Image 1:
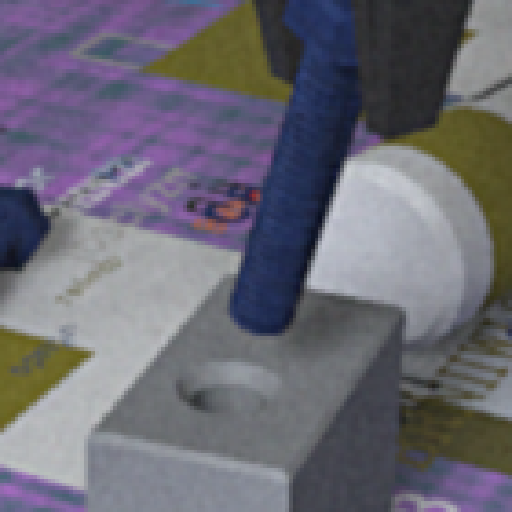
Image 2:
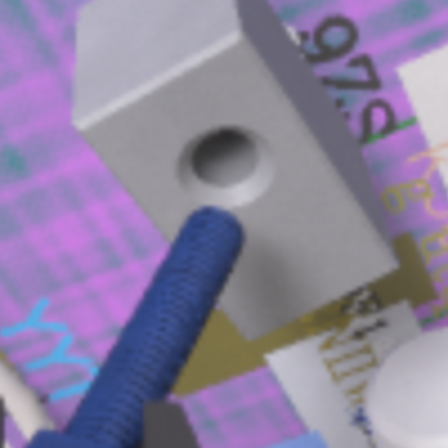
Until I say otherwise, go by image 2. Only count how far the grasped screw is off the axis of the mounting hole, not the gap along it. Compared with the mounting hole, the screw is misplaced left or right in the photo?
Left
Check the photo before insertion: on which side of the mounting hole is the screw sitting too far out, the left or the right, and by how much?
The left, 2.4 mm
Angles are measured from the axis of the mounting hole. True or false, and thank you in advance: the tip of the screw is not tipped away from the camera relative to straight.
False
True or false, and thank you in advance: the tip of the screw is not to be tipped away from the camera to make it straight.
True
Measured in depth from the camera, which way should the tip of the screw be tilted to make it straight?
Toward the camera
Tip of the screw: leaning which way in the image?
Right
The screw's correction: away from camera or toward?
Toward the camera.
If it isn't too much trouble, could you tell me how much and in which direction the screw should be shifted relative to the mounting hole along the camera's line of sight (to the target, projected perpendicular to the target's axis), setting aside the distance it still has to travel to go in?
2.3 mm toward the camera
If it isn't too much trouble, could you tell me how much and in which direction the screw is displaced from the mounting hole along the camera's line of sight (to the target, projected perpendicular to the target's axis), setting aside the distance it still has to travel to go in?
2.3 mm away from the camera
